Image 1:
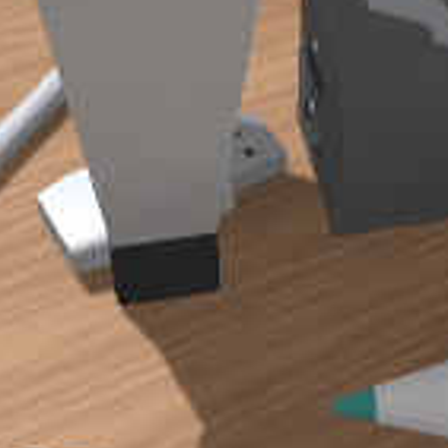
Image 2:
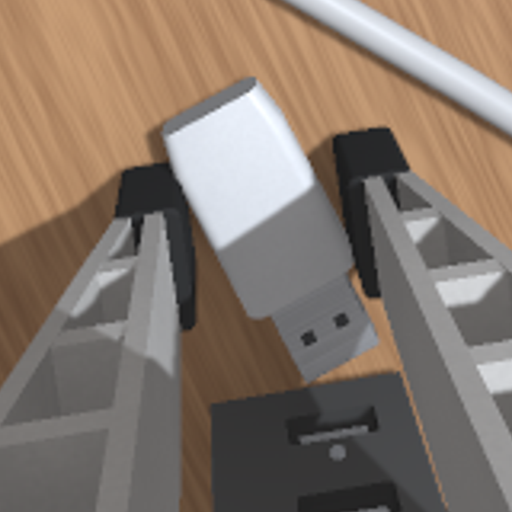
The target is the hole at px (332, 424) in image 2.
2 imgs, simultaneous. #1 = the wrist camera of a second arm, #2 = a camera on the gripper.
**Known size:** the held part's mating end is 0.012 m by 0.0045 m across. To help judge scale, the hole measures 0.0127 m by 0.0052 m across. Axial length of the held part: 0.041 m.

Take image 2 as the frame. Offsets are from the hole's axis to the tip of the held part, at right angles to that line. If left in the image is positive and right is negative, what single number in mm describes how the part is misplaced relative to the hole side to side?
-2.8 mm
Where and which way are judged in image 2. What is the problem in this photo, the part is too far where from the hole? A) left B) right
B
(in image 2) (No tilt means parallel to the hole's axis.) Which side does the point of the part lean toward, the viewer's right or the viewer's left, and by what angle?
The viewer's right, 19.5°
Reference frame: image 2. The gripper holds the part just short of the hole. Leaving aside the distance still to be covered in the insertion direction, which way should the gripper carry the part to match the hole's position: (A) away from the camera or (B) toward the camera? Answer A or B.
B
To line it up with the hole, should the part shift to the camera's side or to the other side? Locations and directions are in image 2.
the camera's side
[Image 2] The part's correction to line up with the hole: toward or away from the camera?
Toward
